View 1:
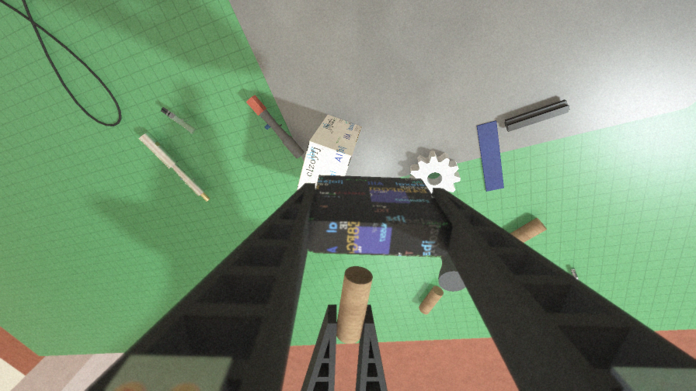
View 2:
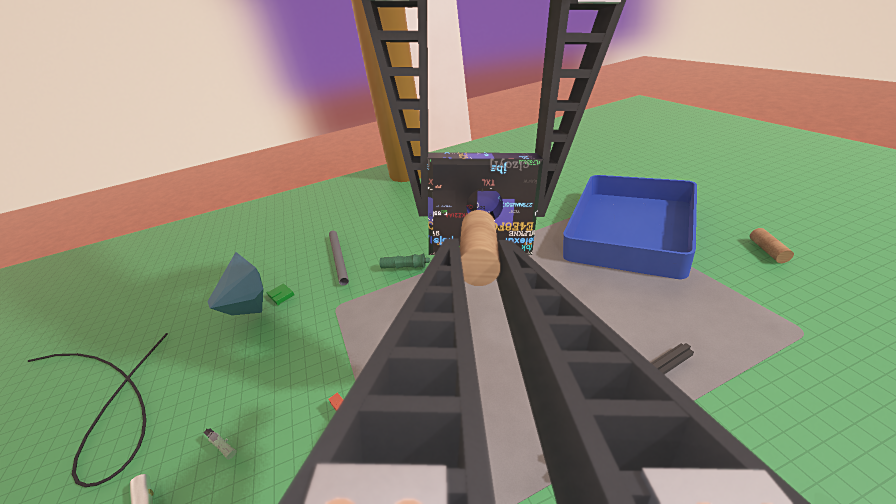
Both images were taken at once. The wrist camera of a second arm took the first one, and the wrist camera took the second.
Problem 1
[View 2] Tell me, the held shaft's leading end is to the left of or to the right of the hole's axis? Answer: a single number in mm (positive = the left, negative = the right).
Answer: 5.2
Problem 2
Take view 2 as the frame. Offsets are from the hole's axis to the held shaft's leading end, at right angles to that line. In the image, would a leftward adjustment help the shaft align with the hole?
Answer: No
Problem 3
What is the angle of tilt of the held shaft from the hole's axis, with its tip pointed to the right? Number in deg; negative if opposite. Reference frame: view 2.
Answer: 5
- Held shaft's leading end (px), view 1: (358, 274)
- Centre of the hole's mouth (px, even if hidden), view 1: (373, 230)
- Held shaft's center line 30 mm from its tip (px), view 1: (350, 320)
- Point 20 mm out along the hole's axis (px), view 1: (370, 265)
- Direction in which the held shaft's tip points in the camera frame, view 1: [0.13, -0.91, -0.38]
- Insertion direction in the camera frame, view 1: [0.04, -0.92, -0.40]
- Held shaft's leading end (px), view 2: (478, 225)
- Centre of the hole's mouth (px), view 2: (484, 205)
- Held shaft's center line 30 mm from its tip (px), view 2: (478, 256)
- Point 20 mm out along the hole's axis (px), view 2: (489, 220)
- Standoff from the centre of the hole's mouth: 25.8 mm
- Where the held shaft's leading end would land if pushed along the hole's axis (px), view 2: (473, 206)
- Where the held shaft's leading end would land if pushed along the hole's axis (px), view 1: (362, 229)
